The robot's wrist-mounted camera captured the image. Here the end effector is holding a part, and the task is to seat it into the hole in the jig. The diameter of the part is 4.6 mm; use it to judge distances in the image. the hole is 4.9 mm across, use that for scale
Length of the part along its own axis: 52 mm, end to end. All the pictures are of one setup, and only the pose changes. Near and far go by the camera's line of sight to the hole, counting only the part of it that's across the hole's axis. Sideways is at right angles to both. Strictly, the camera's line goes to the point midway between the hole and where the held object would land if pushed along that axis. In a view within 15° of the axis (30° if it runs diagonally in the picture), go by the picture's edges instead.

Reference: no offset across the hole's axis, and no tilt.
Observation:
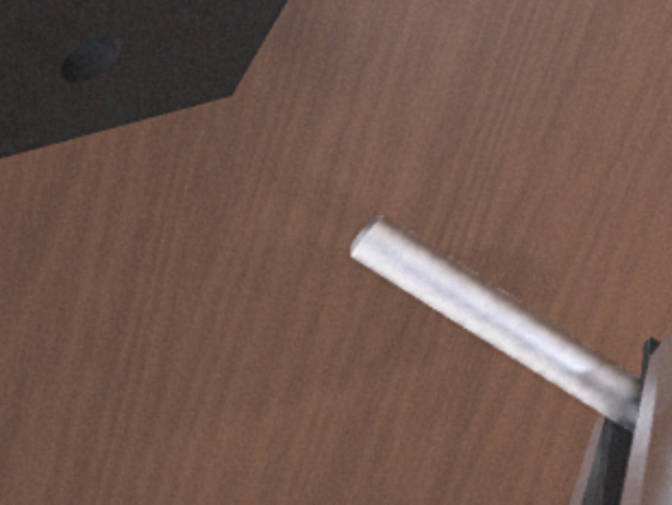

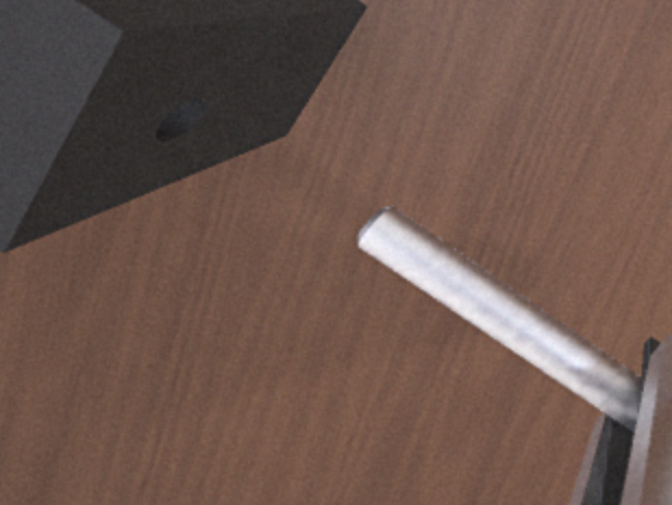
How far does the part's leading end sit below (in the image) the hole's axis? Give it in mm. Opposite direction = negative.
-1.4

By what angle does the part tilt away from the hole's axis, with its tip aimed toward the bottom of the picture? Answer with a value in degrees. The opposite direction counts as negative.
-1

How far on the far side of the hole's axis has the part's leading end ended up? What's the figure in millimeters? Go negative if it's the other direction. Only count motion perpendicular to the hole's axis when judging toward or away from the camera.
-3.2

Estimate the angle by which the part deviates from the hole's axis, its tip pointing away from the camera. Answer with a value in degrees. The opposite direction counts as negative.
1
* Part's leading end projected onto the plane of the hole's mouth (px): [180, 99]
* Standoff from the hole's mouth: 19.8 mm

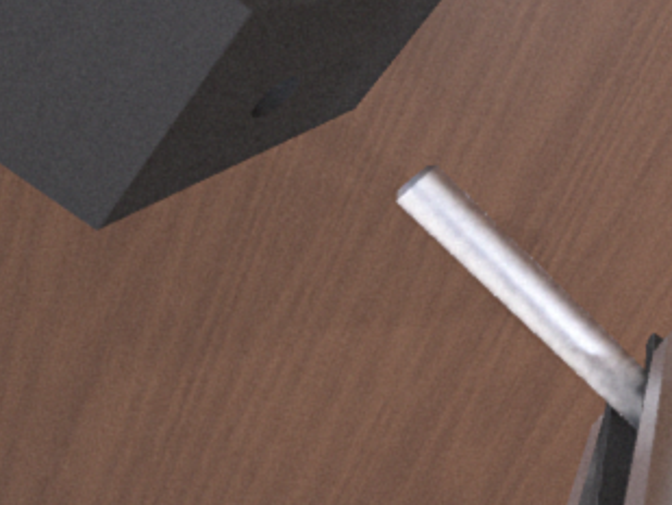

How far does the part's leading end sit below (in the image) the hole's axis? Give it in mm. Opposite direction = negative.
-1.6

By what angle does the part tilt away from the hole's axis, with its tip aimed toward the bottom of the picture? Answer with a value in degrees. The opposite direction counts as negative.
-5

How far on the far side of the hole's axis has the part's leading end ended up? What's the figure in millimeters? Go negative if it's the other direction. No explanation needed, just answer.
-1.8

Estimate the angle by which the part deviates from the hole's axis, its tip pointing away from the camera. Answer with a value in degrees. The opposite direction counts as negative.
-4
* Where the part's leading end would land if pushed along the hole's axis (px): [286, 79]
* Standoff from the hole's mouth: 13.5 mm

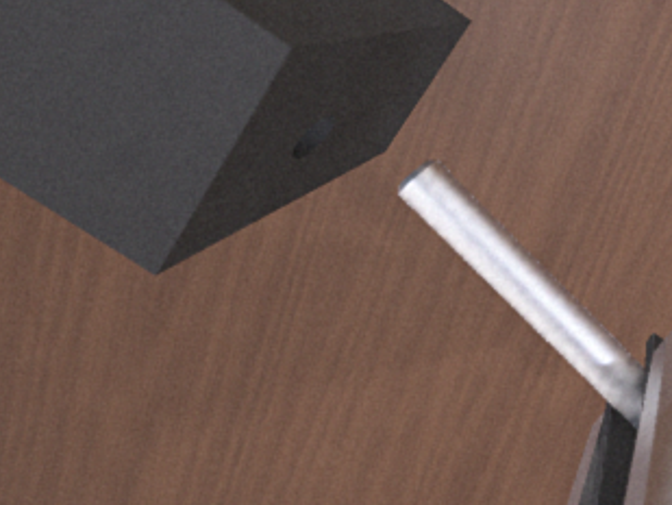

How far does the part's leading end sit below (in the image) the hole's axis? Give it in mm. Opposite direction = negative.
-2.4

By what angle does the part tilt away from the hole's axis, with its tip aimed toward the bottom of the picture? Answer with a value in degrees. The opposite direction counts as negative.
-10

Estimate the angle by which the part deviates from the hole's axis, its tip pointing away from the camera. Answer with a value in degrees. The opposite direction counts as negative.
-6
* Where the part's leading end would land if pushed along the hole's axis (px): [331, 115]
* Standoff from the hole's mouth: 9.1 mm
